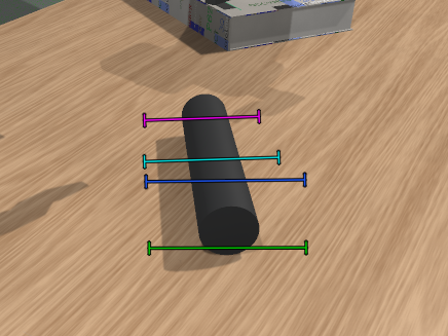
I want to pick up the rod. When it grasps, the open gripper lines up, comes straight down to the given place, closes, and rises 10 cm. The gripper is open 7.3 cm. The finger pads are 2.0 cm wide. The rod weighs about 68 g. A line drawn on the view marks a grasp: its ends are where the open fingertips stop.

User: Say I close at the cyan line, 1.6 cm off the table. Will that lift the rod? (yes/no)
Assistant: yes
